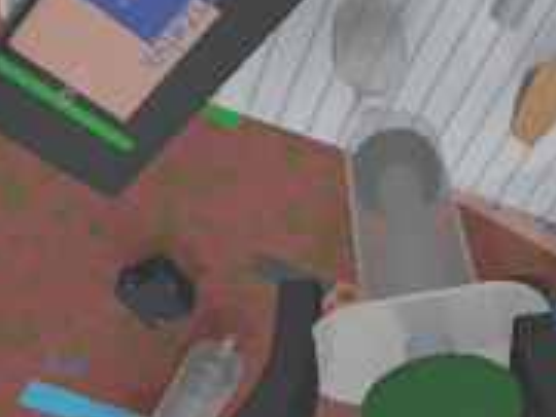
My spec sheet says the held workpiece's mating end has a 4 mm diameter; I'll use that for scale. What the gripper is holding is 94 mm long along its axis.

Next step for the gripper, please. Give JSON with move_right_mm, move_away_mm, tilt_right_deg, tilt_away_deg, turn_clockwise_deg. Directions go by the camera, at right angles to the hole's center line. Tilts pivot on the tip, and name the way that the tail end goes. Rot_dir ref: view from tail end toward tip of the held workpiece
{"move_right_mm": -3.2, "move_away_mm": 1.8, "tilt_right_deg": -4, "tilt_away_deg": 2, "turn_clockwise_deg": 0}

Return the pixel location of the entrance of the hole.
[372, 114]

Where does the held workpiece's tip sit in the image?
[385, 114]

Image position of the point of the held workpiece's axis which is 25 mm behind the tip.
[396, 172]

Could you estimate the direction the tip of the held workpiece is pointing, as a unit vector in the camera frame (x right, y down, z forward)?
[-0.12, -0.66, 0.74]

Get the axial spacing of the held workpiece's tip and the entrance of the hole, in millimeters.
3

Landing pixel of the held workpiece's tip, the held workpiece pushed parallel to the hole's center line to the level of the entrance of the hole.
[384, 107]

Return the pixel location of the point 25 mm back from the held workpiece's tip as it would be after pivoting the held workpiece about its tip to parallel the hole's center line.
[389, 177]

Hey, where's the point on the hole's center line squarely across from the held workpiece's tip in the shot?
[372, 121]

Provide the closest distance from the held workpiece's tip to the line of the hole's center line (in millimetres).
4
